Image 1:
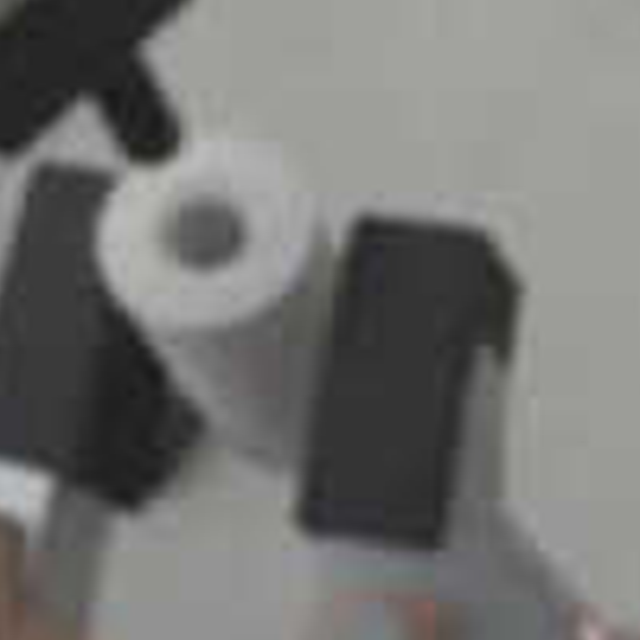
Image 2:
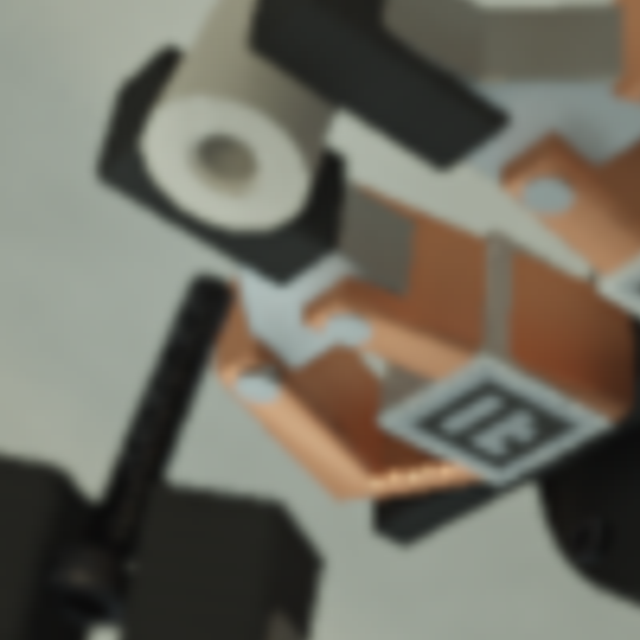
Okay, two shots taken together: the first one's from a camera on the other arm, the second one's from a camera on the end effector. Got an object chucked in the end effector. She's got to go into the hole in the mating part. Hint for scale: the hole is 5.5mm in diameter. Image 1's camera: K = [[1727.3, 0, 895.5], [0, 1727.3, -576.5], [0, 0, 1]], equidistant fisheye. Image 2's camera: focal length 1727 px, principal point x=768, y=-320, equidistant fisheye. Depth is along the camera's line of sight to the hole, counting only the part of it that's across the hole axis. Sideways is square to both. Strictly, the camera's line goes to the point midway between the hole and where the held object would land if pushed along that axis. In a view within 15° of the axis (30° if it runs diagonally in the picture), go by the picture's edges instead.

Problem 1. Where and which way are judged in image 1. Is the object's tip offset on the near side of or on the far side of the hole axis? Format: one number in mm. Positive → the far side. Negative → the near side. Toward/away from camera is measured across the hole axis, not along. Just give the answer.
-3
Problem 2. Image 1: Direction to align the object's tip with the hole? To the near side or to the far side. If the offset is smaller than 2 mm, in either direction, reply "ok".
far side
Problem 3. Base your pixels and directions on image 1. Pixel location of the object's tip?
x=152, y=142
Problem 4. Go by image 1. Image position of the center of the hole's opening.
x=204, y=228
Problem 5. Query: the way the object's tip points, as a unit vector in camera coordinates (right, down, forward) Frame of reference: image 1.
[0.00, 0.83, 0.56]
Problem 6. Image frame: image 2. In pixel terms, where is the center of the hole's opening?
x=224, y=164
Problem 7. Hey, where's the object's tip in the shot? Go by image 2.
x=213, y=288
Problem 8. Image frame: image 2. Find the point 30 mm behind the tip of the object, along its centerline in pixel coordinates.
x=89, y=600
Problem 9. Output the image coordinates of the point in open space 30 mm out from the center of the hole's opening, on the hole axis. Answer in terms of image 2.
x=103, y=433
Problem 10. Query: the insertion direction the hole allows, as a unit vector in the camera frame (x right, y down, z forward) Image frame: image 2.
[0.05, -0.42, 0.91]
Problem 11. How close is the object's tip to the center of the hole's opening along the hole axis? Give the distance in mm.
14 mm
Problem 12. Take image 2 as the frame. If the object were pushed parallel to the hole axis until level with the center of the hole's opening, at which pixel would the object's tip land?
x=263, y=170
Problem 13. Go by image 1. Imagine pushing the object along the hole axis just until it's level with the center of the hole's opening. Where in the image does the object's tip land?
x=227, y=267
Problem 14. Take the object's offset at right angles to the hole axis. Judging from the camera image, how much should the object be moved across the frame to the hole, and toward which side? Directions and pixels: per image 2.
3 mm toward the left
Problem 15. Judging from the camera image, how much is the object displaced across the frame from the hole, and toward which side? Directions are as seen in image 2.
3 mm toward the right
